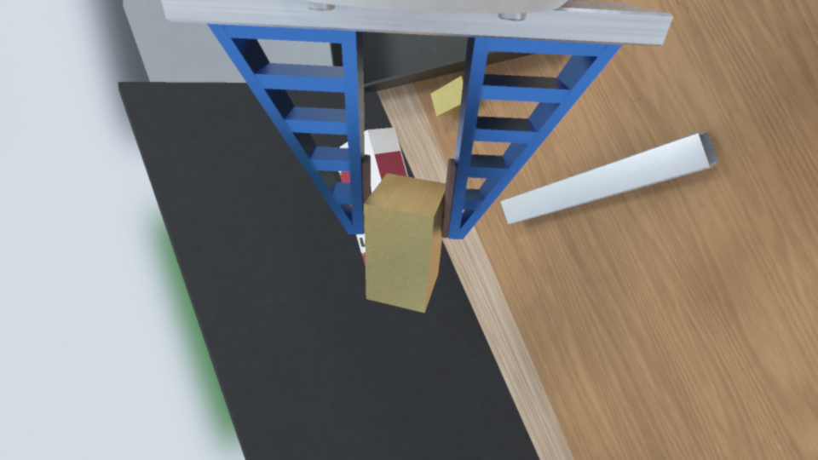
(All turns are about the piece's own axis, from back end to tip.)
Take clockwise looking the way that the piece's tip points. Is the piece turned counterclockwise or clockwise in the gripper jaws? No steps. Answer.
Clockwise
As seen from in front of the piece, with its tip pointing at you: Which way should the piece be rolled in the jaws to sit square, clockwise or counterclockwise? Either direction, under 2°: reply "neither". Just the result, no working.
Clockwise
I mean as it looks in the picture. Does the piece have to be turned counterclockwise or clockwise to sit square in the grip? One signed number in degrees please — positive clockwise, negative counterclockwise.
-15
